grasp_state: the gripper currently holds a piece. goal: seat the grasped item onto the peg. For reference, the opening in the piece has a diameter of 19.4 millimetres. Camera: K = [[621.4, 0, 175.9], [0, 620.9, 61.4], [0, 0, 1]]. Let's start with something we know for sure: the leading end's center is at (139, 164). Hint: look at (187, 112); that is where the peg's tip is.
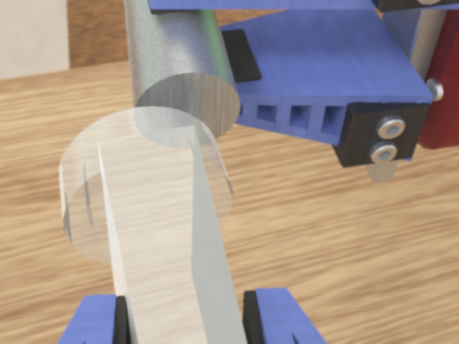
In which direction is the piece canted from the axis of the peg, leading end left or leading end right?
left

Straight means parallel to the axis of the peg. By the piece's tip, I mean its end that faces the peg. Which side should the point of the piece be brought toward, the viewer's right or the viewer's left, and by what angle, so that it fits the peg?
The viewer's right, 6°

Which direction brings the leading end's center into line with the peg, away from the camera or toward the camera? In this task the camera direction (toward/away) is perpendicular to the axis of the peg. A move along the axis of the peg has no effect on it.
toward

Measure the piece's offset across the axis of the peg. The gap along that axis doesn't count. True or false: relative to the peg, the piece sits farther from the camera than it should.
True

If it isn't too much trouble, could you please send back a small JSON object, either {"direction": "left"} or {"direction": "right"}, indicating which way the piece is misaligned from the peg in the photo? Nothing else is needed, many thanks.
{"direction": "left"}

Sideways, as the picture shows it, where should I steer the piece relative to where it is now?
Further right

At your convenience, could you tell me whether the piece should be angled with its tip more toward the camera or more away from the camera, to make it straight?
Toward
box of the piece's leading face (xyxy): [59, 105, 216, 215]
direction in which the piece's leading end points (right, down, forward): [-0.20, -0.61, 0.77]
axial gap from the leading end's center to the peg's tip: 7.4 mm
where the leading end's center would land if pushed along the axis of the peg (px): (136, 133)
